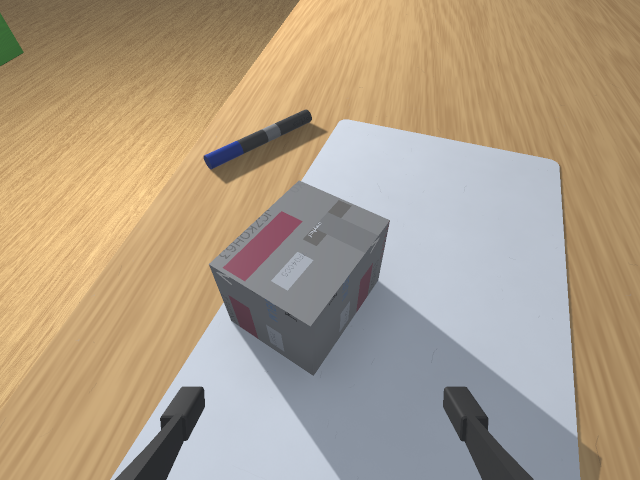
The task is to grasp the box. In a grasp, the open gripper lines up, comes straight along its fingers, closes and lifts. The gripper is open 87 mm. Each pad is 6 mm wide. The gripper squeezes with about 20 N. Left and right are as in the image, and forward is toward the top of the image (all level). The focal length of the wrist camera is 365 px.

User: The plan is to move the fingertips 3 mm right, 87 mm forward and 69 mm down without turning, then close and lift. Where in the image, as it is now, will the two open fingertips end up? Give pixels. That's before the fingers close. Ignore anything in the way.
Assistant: (261, 295) and (392, 295)

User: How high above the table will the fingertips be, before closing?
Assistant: 41 mm

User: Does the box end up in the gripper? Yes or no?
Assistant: No

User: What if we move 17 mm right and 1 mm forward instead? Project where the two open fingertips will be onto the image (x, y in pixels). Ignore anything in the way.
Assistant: (250, 395) and (487, 395)

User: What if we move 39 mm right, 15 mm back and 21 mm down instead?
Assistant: (313, 455) and (541, 456)
